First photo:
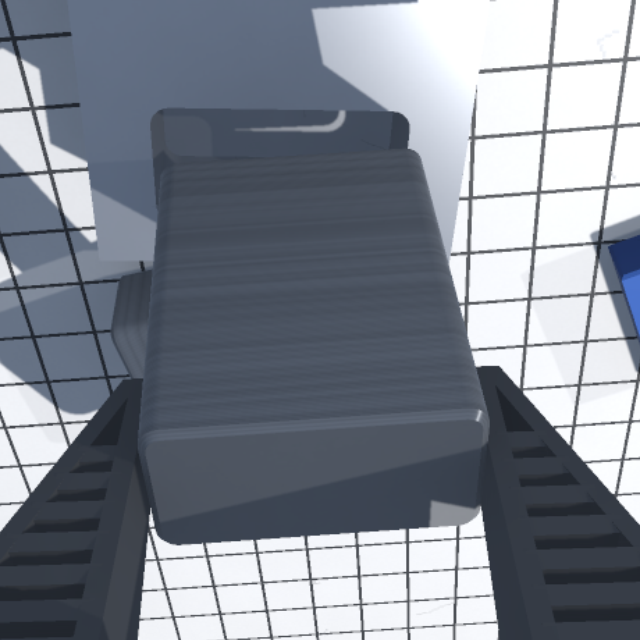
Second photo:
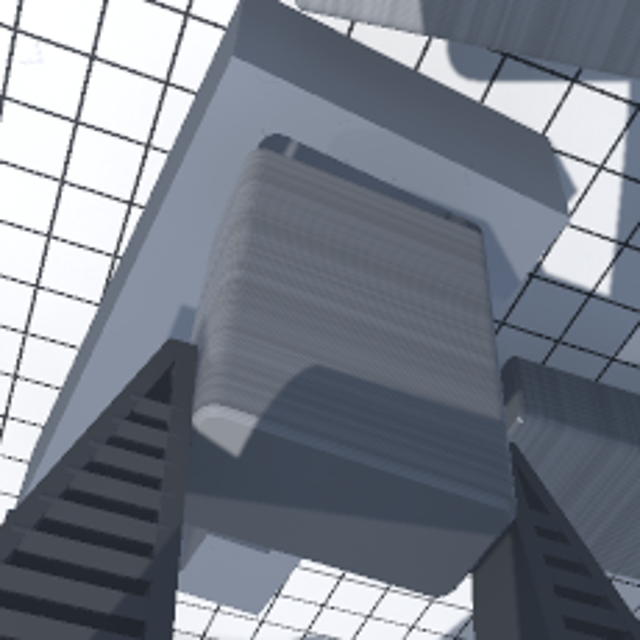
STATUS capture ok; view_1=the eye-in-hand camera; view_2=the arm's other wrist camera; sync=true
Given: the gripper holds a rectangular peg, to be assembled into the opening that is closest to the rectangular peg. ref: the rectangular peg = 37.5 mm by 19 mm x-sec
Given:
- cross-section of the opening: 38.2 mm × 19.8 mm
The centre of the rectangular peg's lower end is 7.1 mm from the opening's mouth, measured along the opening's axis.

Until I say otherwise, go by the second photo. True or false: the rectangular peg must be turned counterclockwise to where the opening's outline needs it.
False

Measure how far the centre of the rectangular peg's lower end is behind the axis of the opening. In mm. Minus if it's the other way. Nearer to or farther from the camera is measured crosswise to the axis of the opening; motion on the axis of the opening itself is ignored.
-3.1

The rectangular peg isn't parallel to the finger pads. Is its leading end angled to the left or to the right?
Right
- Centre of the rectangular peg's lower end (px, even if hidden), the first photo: (293, 209)
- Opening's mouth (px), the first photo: (280, 168)
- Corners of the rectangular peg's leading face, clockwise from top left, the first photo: (165, 166), (415, 149), (412, 248), (180, 264)
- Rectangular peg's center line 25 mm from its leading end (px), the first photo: (302, 315)
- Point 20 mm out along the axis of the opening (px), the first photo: (281, 246)
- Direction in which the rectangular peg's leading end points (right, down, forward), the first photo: [-0.06, -0.67, 0.74]
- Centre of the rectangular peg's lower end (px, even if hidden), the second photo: (348, 238)
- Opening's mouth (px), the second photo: (352, 229)
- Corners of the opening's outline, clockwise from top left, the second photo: (267, 127), (490, 230), (425, 318), (215, 229)
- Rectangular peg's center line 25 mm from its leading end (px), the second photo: (343, 345)
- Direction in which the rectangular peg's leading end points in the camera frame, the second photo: [0.04, -0.67, 0.74]
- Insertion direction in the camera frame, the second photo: [0.01, -0.67, 0.74]
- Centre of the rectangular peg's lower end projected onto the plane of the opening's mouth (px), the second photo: (348, 212)
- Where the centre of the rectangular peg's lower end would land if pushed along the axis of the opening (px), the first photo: (292, 182)

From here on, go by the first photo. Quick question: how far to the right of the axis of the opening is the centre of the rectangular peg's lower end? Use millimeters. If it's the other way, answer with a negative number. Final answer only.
1.9

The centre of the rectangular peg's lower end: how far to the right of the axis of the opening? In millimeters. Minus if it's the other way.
1.9

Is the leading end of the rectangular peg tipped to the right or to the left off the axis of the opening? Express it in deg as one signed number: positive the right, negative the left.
-1
